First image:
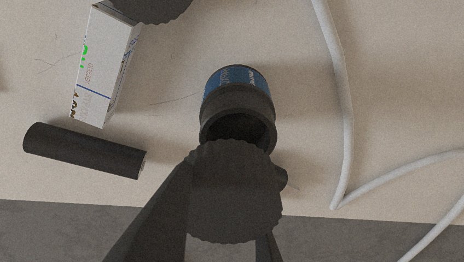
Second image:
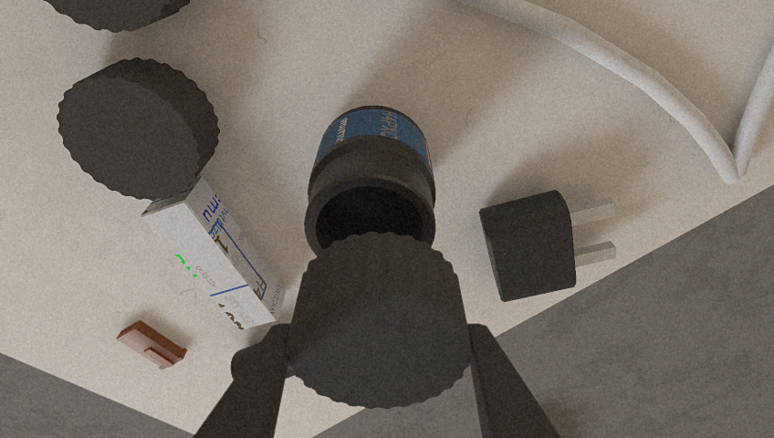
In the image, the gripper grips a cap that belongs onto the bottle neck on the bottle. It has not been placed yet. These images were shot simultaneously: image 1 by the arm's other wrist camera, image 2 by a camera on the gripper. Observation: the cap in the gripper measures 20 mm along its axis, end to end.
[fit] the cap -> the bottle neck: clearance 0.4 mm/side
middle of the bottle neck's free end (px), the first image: (238, 140)
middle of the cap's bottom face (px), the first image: (227, 176)
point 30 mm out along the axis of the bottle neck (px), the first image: (239, 188)
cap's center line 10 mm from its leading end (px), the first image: (227, 193)
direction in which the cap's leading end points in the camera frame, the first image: [0.00, -0.58, 0.81]
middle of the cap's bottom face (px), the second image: (380, 294)
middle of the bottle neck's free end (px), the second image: (370, 232)
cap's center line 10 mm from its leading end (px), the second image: (379, 324)
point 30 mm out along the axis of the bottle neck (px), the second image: (365, 313)
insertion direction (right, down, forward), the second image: [0.00, -0.58, 0.81]
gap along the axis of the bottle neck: 15 mm
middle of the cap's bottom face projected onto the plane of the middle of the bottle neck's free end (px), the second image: (380, 256)
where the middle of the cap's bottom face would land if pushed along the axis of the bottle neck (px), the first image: (228, 153)
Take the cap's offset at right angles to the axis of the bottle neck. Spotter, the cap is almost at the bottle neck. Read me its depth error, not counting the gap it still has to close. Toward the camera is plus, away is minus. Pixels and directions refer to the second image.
-9 mm
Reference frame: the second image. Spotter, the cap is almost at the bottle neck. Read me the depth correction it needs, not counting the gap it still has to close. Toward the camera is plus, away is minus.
+9 mm
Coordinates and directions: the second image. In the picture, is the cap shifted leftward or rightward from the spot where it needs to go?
It's shifted rightward.
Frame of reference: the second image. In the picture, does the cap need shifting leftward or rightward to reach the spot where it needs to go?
It needs shifting leftward.
